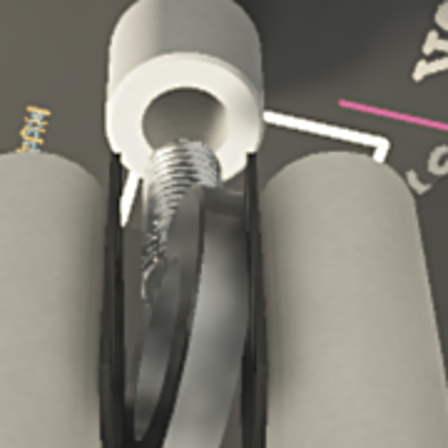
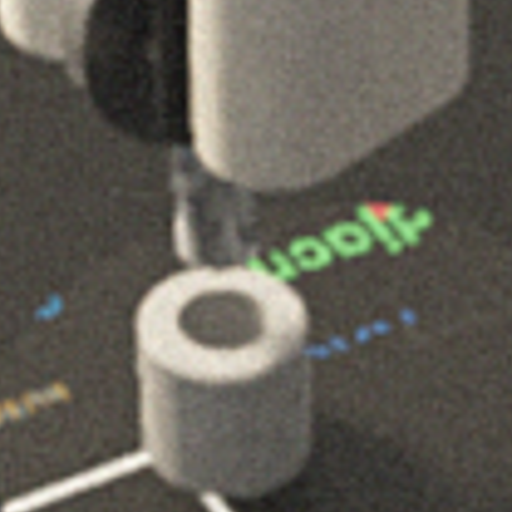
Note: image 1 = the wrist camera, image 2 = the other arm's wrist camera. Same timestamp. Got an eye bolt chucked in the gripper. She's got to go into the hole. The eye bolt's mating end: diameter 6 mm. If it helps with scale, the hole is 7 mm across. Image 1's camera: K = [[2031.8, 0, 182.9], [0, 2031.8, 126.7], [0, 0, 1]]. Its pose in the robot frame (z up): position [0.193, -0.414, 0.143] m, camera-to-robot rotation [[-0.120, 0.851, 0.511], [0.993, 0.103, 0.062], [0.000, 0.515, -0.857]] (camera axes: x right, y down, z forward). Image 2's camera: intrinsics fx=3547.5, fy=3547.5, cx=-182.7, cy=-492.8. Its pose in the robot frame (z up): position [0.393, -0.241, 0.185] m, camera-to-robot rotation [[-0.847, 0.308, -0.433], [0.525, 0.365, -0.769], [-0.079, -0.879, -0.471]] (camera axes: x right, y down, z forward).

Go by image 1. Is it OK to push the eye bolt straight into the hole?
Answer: Yes. It's lined up and straight, so push it straight in.
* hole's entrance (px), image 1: (185, 124)
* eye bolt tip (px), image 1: (183, 171)
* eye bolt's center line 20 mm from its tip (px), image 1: (183, 331)
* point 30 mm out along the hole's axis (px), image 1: (186, 361)
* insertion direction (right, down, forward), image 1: [0.00, -0.51, 0.86]
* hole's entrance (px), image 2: (223, 319)
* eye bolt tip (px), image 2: (218, 247)
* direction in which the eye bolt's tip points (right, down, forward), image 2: [0.08, 0.88, 0.47]
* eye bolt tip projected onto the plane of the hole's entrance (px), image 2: (220, 318)
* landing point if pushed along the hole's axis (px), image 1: (183, 125)
